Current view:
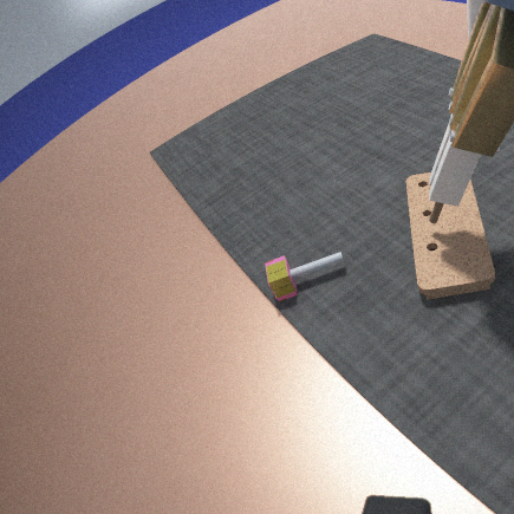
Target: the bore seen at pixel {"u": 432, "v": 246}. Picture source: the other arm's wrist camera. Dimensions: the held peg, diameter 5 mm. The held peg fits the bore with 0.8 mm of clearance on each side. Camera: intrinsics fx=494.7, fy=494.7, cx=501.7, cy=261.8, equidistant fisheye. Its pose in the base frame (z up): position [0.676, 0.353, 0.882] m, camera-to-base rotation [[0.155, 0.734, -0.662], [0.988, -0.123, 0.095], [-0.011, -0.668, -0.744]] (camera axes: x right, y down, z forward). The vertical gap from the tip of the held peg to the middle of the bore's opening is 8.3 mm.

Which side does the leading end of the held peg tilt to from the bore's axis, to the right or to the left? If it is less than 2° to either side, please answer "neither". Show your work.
Leading end at [432, 221]
10 mm back along its center line: [437, 209]
If it were straight, that would be at [431, 208]
The difference has a component of 6.2 px to the right
At about 1.7 px/mm, that's 6.2 / 1.7 = 3.6 mm
Its tail end leans asin(3.6 / 10) = 21° that way, so its leading end points to the left
Answer: left

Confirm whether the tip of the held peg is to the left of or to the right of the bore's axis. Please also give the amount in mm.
2.8 mm right

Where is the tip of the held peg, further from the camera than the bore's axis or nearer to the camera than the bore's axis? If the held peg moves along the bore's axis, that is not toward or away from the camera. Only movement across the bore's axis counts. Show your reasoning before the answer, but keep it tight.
Leading end at [432, 221], bore at [432, 246]
Gap along the axis ≈ 8.3 mm
Pushed straight in, it lands at [434, 231]
Its miss has a component of 15.3 px further from the camera
Scale that way ≈ 1.16 px/mm
Offset = 15.3 / 1.16 = 13.2 mm
Answer: further

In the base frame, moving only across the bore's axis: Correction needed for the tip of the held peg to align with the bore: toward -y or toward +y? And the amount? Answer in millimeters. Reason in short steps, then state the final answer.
Move to the right ≈ -2.8 mm, along [-0.05, 1.00, 0.00]
Move further from the camera ≈ -13.2 mm, along [-1.00, -0.05, 0.00]
y: -2.8 × 1.0 + -13.2 × -0.05 = -2.1 mm
Answer: 2.1 mm -y

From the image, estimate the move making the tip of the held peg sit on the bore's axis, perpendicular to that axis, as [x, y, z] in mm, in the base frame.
[13.3, -2.2, 0.0]

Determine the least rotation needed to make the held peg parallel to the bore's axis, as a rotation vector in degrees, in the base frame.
[22, -1, 0]

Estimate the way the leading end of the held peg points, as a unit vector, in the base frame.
[-0.02, -0.37, -0.93]
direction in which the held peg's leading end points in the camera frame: [-0.36, 0.65, 0.67]
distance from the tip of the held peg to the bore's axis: 13.5 mm
